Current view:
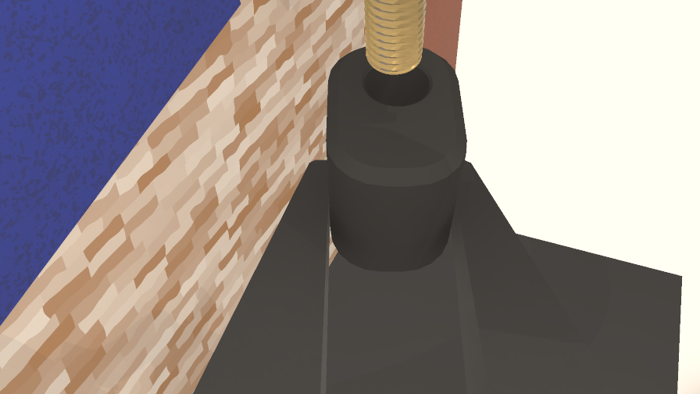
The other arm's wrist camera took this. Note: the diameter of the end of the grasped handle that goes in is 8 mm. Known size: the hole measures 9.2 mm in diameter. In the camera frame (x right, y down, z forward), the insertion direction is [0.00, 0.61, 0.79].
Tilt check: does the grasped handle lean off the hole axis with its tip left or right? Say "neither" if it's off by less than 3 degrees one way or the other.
neither

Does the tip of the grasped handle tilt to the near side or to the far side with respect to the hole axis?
Far side

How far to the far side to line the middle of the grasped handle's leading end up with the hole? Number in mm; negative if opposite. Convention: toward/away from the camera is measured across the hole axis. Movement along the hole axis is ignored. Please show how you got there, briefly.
Tip at (394, 55), hole at (397, 81)
Gap along the axis ≈ 3.3 mm
Pushed straight in, it lands at (393, 72)
Its miss has a component of 8.2 px to the far side
Scale that way ≈ 4.79 px/mm
Offset = 8.2 / 4.79 = 1.7 mm
Answer: -1.7
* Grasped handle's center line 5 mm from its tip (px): (394, 28)
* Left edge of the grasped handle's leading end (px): (366, 54)
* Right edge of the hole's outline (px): (429, 83)
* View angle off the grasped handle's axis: 44 degrees
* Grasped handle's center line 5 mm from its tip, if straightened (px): (396, 25)
